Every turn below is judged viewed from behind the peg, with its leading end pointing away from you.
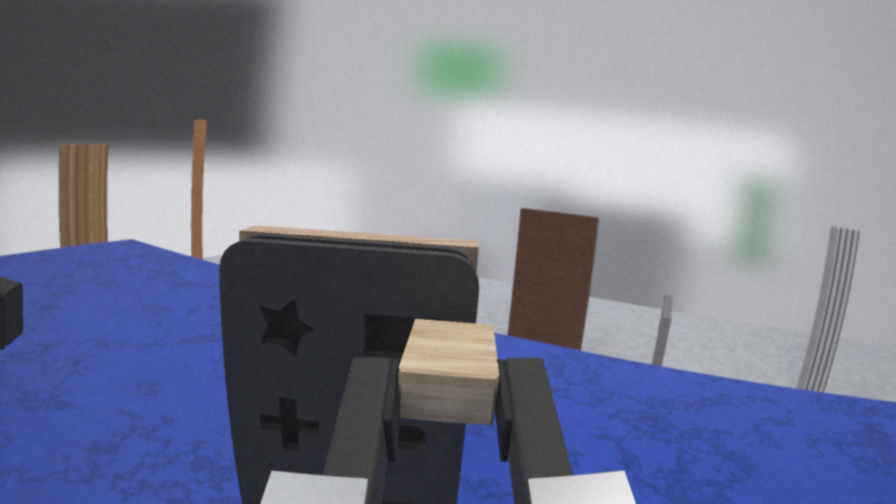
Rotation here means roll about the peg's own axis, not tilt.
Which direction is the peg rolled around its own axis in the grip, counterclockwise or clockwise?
Clockwise
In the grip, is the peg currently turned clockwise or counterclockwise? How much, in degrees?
Clockwise, 4°
